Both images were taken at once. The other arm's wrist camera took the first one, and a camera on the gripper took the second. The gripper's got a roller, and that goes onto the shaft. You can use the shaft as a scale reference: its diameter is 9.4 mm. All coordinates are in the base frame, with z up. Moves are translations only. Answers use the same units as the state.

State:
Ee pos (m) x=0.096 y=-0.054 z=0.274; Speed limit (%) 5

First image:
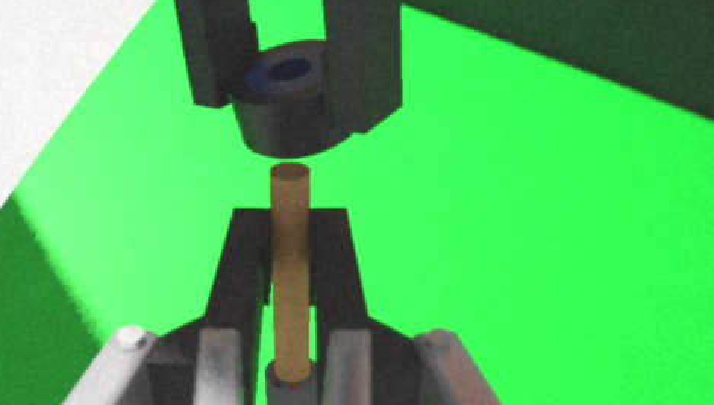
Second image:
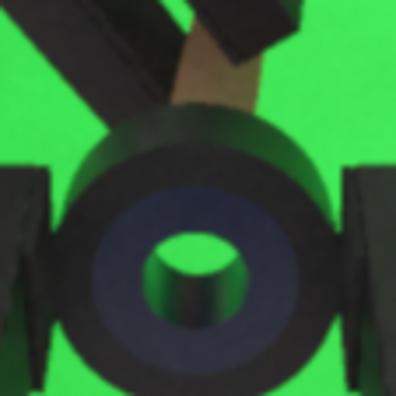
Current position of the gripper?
x=0.096 y=-0.054 z=0.274
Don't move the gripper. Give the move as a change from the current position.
x=0.000 y=0.000 z=0.000
